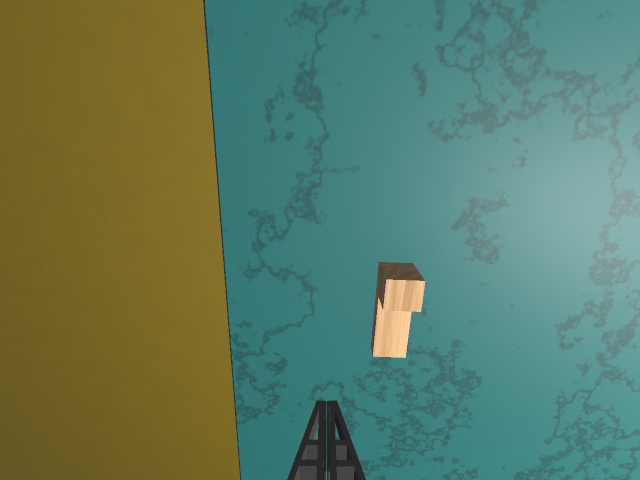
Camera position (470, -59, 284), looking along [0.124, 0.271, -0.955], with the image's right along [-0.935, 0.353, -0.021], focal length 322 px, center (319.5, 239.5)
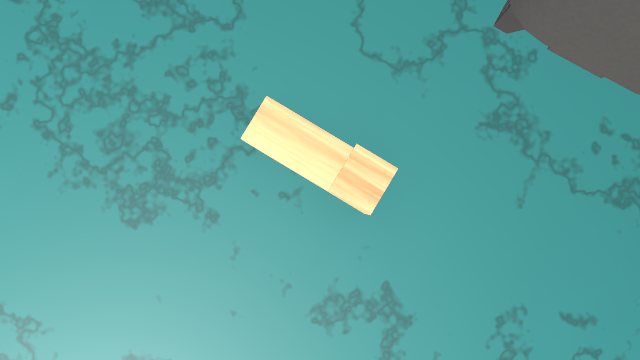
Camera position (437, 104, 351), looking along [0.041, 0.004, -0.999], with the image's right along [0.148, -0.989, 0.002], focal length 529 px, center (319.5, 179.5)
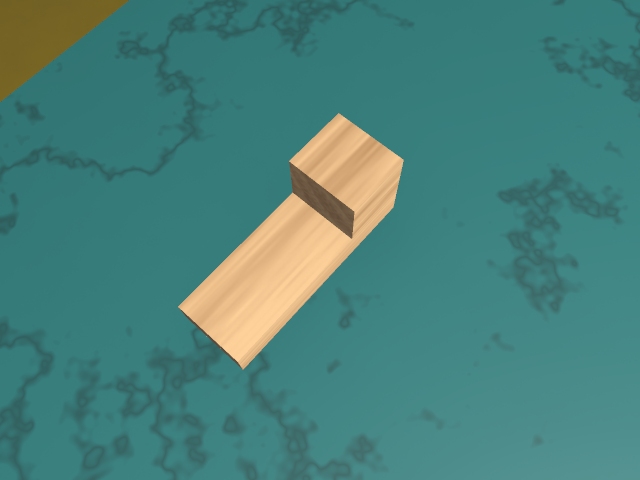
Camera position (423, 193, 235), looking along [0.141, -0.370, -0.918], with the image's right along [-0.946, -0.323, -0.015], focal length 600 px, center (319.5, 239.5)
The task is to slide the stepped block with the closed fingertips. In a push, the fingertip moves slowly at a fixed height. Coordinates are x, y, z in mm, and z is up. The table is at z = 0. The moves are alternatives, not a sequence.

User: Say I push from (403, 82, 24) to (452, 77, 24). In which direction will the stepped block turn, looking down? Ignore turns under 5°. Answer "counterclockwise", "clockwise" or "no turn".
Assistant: counterclockwise

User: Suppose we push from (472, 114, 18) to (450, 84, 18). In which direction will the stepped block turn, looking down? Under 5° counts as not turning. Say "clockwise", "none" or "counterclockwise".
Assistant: none

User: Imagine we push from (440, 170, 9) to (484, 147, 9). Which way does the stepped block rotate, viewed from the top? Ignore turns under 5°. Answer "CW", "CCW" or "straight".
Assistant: CW

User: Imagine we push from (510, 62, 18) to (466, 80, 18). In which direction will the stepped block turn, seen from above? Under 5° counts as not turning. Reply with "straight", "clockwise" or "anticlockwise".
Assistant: clockwise

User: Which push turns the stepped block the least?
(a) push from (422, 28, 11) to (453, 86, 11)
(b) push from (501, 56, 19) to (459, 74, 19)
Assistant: (a)

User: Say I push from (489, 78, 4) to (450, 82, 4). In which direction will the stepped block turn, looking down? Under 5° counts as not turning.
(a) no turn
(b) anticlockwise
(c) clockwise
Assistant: c

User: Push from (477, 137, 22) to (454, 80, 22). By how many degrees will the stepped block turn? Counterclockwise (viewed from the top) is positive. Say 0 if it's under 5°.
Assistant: 0

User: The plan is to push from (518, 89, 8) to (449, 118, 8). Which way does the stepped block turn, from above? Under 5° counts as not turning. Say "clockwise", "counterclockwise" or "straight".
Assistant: counterclockwise

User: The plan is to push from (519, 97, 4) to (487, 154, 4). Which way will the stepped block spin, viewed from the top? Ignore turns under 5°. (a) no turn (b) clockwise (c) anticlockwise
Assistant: c

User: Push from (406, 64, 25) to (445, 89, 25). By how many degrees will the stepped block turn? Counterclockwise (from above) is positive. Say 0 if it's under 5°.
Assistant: 13

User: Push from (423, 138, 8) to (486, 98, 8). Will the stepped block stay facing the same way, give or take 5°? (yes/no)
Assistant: no

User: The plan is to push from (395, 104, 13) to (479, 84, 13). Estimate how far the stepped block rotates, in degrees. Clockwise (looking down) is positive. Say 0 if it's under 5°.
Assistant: -47
